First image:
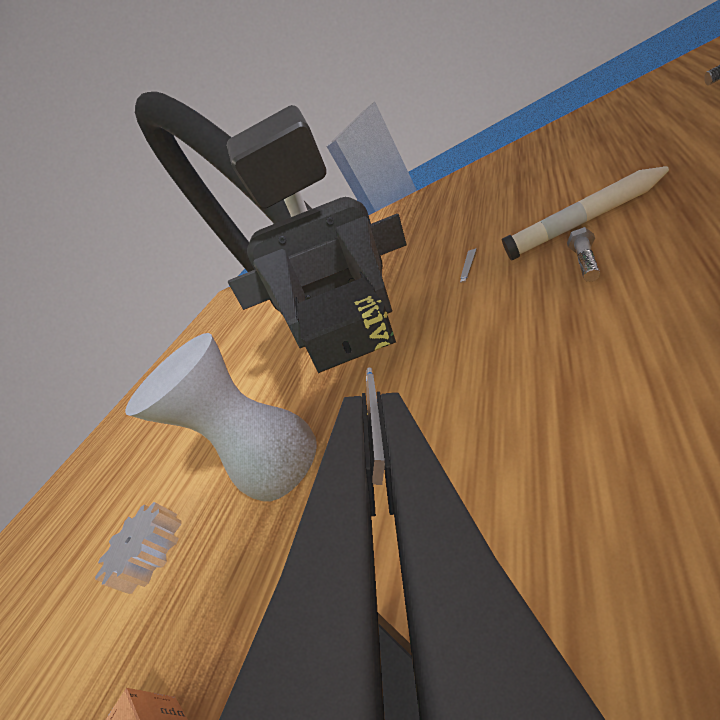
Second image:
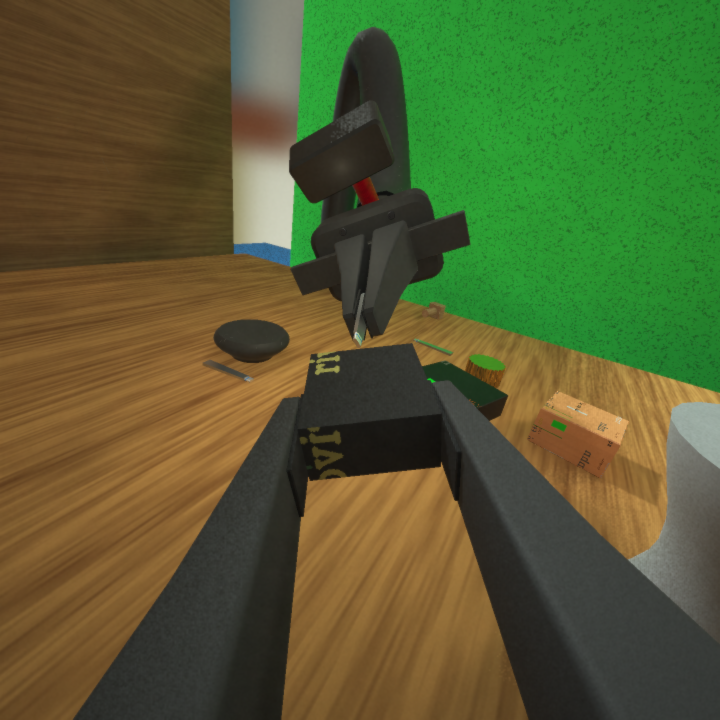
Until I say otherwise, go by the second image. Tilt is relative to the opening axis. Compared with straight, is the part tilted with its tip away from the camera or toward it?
It's tilted with its tip away from the camera.
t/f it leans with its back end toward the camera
true
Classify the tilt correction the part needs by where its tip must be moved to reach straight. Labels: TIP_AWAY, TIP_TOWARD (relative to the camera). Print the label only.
TIP_TOWARD
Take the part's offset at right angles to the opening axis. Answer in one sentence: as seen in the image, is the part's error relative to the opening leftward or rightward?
Its error is leftward.
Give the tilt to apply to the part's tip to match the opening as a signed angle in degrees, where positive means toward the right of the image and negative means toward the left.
+9°
